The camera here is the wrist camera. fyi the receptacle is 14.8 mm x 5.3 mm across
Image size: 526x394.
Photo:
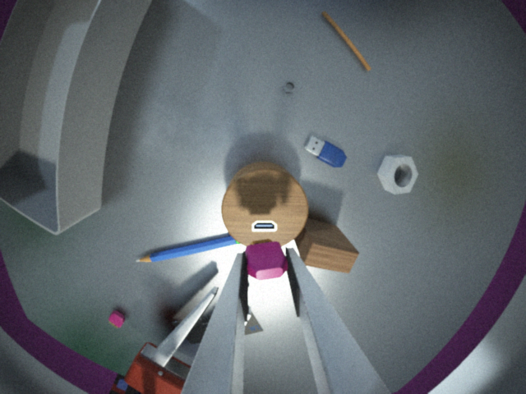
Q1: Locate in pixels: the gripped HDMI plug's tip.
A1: (261, 242)

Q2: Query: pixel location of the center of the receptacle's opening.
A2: (264, 226)

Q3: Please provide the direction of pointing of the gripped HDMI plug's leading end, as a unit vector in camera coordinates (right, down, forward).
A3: [-0.13, -0.27, 0.95]

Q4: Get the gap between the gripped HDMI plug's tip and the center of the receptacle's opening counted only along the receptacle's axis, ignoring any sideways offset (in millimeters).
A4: 20

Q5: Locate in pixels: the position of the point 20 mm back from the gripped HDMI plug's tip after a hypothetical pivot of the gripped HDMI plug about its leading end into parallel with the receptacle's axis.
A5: (262, 260)

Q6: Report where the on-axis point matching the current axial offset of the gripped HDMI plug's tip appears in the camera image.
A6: (265, 238)

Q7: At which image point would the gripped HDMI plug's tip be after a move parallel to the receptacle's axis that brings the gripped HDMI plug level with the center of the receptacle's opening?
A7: (260, 229)

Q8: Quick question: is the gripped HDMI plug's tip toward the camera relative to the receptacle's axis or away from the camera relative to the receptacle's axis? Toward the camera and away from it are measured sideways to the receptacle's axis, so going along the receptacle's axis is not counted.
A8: away

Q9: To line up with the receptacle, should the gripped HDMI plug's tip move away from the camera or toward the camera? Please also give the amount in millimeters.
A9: 2 mm toward

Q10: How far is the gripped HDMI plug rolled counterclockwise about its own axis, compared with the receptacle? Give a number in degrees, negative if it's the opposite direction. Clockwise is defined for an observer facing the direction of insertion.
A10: +6

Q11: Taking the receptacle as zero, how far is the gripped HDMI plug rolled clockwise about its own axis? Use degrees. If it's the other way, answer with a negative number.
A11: -6
